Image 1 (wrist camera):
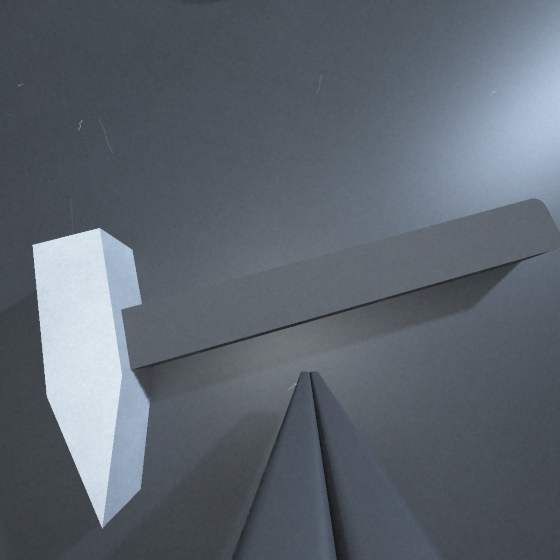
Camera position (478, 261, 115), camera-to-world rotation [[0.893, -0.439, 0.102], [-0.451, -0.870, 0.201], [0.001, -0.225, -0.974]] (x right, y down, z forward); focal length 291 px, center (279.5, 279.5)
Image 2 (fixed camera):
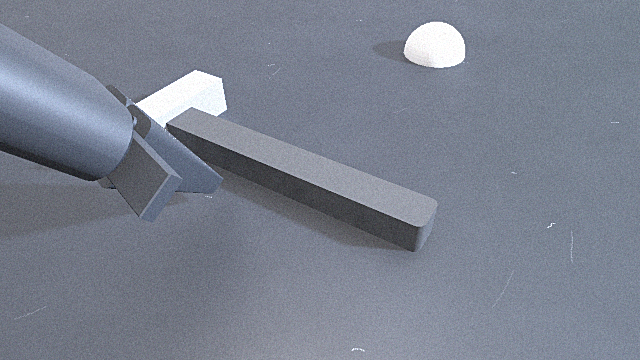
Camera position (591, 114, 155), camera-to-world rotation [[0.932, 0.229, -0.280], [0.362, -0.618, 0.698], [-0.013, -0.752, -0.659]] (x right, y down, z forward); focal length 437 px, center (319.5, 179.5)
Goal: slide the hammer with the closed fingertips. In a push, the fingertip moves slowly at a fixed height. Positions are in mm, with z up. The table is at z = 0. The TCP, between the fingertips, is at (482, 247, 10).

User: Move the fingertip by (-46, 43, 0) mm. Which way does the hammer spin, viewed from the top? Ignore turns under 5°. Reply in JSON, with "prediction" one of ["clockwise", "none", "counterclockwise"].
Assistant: {"prediction": "counterclockwise"}

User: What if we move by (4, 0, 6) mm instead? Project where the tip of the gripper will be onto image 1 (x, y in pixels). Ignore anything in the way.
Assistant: (322, 376)
